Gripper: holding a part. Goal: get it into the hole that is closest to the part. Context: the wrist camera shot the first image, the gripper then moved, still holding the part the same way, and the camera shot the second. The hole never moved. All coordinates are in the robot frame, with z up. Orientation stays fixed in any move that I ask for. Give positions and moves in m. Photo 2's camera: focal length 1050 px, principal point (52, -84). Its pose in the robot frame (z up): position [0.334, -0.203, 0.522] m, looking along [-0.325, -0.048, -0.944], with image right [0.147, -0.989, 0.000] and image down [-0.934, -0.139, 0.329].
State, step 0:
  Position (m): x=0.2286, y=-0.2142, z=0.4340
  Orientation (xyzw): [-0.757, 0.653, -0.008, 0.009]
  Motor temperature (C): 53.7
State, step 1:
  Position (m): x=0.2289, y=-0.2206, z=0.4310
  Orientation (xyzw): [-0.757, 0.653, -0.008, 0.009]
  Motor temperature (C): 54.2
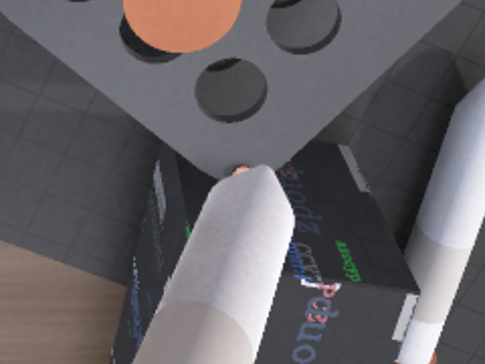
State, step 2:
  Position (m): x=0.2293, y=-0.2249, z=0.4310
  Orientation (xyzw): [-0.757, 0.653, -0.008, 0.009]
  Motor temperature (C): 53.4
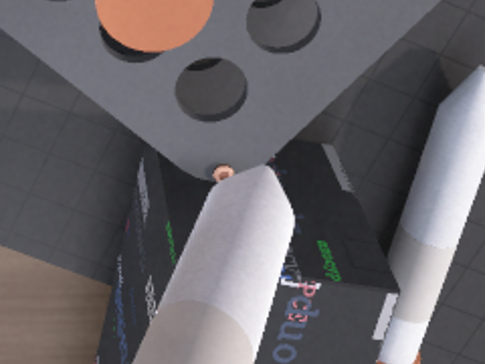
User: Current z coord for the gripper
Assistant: 0.4310 m
